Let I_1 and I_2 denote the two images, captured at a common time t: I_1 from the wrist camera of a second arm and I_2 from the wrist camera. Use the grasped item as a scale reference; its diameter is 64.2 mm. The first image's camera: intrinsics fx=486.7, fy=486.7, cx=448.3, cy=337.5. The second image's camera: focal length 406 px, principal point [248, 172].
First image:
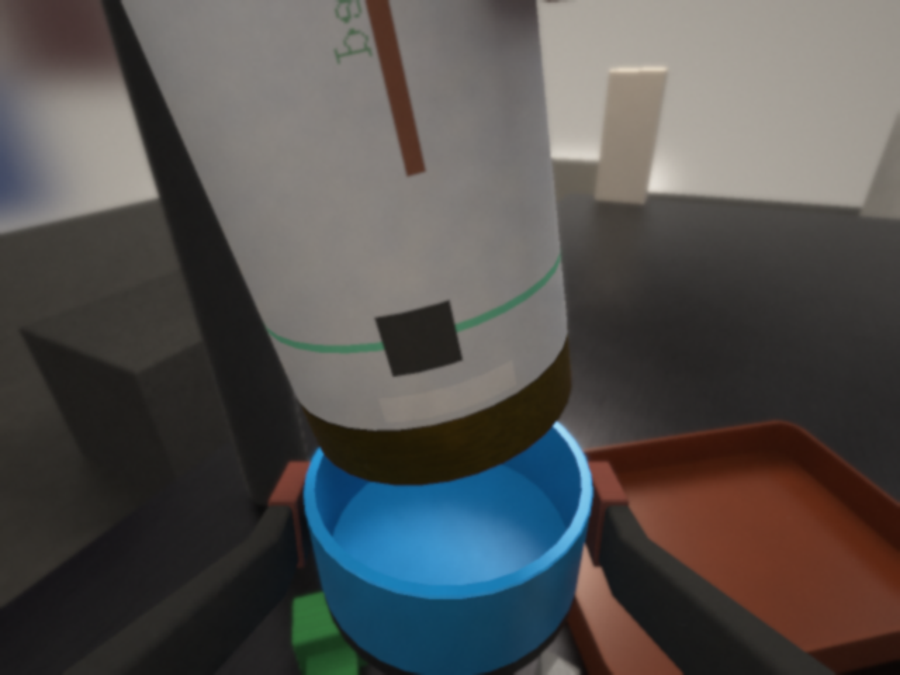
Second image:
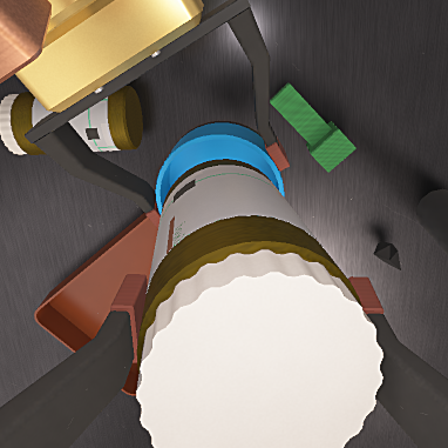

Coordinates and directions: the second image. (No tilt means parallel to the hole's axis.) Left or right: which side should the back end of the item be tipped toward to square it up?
Left
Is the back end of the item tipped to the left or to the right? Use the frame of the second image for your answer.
right
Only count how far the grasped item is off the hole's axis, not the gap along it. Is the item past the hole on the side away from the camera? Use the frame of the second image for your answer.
Yes
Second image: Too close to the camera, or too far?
Too far.
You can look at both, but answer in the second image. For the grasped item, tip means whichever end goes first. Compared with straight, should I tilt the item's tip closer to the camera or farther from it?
Closer to the camera.
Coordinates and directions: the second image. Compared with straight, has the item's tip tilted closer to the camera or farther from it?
Farther from the camera.
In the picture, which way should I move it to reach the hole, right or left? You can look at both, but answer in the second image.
left
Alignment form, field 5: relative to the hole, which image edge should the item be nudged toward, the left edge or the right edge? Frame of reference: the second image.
Left edge
